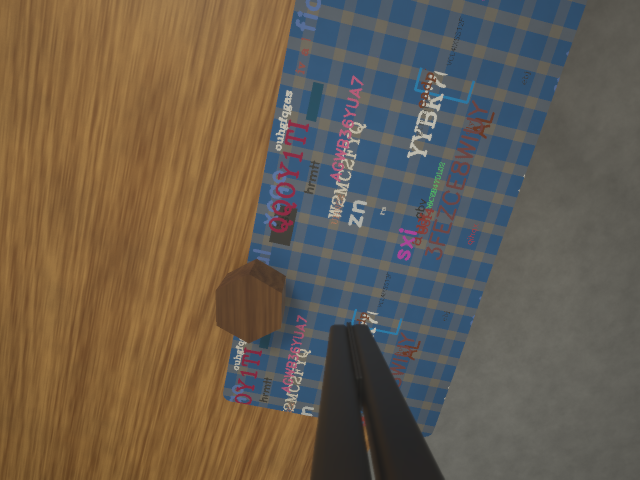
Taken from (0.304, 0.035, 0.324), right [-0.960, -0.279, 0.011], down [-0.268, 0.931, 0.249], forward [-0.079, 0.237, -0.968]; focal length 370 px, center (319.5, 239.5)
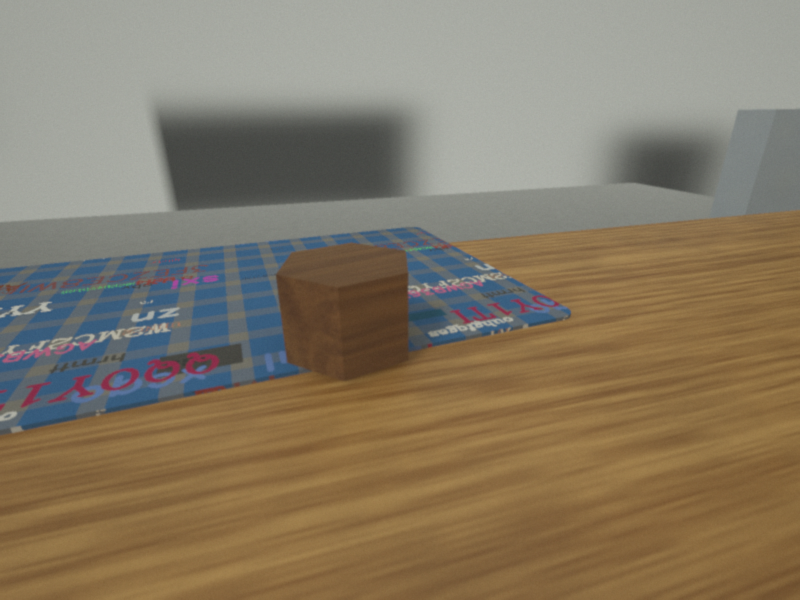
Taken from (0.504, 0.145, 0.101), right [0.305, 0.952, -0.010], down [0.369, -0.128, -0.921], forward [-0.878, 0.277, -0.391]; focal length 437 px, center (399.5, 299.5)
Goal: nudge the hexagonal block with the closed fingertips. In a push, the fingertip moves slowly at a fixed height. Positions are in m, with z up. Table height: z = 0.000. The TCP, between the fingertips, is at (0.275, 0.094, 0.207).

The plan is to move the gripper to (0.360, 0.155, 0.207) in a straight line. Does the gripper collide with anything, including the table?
No.
